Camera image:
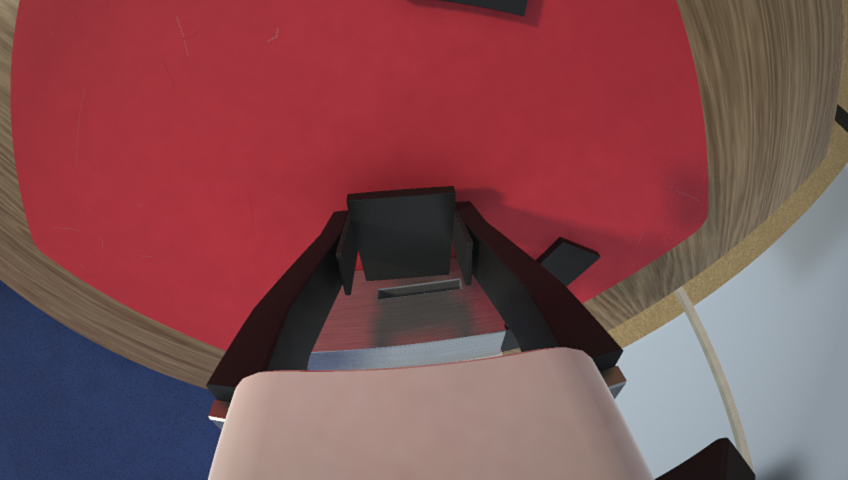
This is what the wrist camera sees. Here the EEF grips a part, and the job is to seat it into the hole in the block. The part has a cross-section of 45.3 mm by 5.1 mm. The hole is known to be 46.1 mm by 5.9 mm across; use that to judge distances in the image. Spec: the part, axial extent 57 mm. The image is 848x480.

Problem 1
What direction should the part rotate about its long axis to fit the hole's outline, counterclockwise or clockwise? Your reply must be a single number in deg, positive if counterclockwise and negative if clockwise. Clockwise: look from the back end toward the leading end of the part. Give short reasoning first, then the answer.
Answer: Across its leading end, its midline runs from [366, 277] to [448, 271]
Matched to the hole, that would run from [366, 277] to [448, 271]
So it's rolled about 0°
So: 0
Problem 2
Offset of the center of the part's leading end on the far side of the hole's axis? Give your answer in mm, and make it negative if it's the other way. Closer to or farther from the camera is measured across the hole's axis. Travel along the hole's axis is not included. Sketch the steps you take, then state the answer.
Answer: Leading end at [407, 274], hole at [419, 289]
Gap along the axis ≈ 8.6 mm
Pushed straight in, it lands at [409, 283]
Its miss has a component of 7.6 px away from the camera
Scale that way ≈ 1.47 px/mm
Offset = 7.6 / 1.47 = 5.2 mm
So: 5.2
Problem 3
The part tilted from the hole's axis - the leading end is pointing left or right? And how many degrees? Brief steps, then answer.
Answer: Leading end at [407, 274]
50 mm back along its center line: [401, 204]
If it were straight, that would be at [392, 205]
The difference has a component of 9.1 px right
At about 2.34 px/mm, that's 9.1 / 2.34 = 3.9 mm
Its back end leans asin(3.9 / 50) = 4° that way, so its leading end points left
So: left, 4°
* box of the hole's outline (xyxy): [378, 279, 461, 298]
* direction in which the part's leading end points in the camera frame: [0.01, 0.68, 0.74]
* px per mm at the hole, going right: 1.8
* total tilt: 4°
